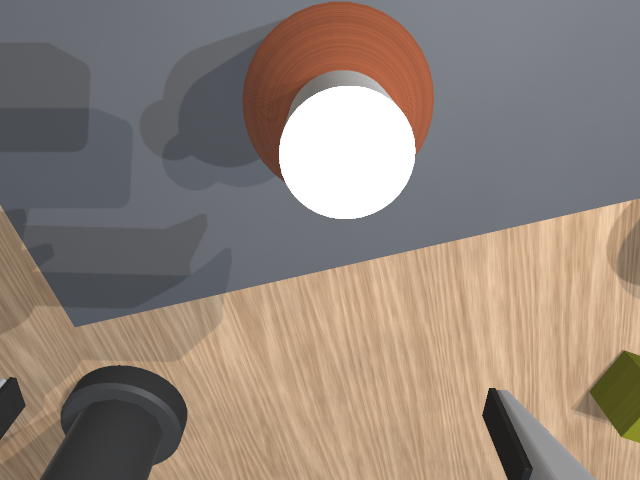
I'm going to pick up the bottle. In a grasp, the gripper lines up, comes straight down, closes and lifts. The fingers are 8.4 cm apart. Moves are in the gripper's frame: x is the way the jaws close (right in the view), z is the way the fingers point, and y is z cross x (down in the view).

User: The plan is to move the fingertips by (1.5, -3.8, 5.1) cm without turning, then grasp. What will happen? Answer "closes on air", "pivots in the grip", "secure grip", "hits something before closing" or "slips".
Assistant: secure grip
